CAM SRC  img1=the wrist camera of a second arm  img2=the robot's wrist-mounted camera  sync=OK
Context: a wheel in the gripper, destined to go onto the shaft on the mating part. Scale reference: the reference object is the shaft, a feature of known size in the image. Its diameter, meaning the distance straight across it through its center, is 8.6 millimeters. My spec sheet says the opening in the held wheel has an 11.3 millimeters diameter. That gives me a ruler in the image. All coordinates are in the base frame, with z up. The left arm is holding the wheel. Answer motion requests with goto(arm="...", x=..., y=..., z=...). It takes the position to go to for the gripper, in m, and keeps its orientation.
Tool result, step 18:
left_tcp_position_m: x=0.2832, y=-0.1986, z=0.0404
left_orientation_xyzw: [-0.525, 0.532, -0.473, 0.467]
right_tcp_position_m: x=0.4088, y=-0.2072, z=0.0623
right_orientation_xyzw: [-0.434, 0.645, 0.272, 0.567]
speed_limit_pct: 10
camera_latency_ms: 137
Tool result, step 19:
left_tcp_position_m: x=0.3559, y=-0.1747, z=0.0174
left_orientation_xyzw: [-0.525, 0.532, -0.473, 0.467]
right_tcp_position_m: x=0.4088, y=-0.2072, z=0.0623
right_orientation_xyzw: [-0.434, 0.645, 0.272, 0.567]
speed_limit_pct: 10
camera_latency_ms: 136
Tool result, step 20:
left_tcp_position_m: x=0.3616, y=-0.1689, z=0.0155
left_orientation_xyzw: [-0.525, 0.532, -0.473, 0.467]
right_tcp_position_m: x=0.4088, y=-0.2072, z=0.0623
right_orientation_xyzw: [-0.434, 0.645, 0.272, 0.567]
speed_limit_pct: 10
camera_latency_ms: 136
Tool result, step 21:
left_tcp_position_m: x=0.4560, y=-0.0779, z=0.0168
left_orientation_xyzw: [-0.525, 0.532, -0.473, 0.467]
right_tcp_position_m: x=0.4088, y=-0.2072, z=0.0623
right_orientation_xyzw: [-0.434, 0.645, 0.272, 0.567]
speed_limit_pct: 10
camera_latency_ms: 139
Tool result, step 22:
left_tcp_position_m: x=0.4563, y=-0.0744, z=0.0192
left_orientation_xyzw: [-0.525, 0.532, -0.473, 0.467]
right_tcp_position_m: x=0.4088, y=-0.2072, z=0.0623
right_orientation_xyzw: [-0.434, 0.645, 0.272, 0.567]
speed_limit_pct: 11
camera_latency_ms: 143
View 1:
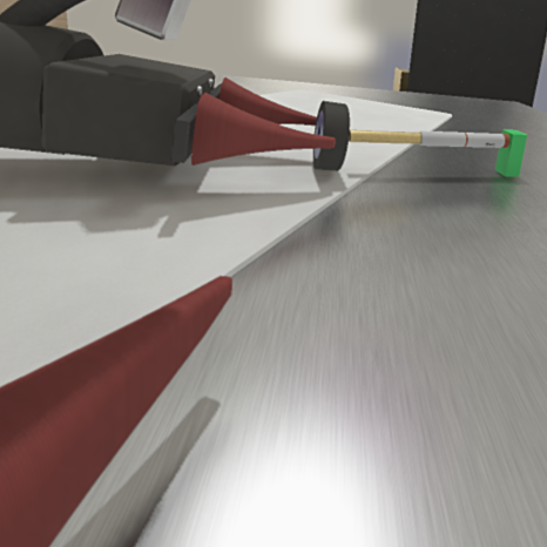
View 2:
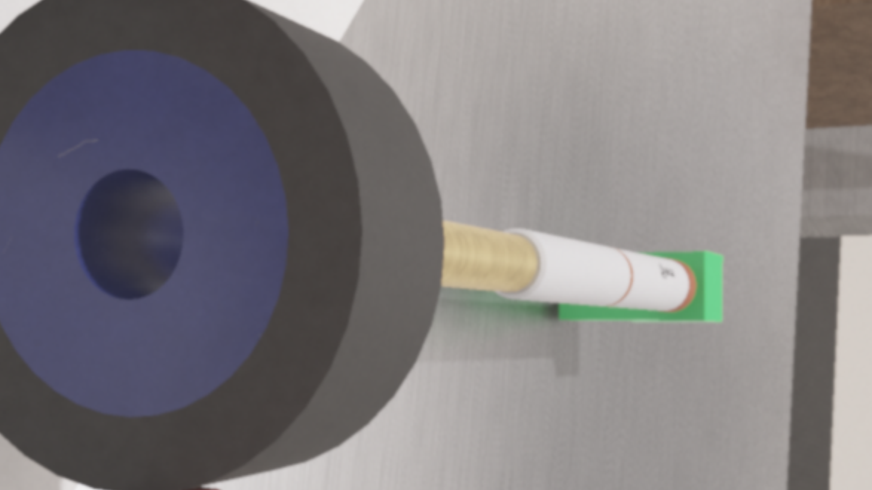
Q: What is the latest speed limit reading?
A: 11%
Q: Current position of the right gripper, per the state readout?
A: x=0.4088, y=-0.2072, z=0.0623
